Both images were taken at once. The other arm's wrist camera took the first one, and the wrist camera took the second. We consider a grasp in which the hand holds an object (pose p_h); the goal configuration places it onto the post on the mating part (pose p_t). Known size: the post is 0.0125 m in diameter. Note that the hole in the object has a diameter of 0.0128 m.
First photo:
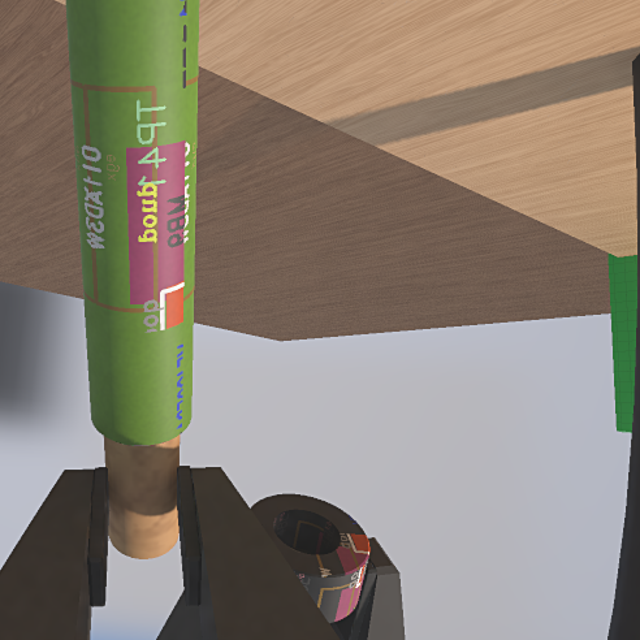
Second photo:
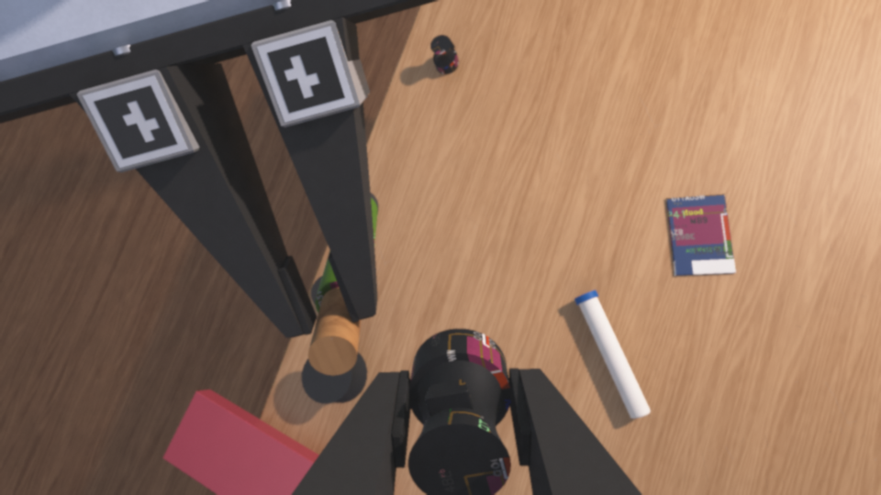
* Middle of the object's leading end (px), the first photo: [306, 531]
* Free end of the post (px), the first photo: [143, 531]
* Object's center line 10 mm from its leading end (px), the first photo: [298, 572]
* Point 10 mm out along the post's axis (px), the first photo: [144, 571]
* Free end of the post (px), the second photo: [332, 355]
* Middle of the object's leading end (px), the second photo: [459, 369]
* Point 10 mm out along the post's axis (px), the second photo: [327, 381]
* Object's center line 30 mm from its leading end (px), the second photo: [459, 459]
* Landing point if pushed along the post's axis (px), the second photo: [455, 348]
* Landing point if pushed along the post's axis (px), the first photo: [310, 498]
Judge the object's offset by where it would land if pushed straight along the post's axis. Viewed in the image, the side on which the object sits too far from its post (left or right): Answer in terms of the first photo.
Right
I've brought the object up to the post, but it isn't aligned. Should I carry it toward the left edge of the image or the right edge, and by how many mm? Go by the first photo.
The left edge, 30 mm
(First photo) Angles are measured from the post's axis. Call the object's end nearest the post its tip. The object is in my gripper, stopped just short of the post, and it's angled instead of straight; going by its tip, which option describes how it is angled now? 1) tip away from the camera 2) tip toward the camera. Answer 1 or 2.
1
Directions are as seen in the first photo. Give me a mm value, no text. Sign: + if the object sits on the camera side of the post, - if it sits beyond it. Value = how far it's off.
-13
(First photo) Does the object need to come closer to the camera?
Yes.
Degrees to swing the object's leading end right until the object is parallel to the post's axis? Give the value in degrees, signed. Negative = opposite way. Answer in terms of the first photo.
-5
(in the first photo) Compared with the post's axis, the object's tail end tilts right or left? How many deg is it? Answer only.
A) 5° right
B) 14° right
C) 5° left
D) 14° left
C
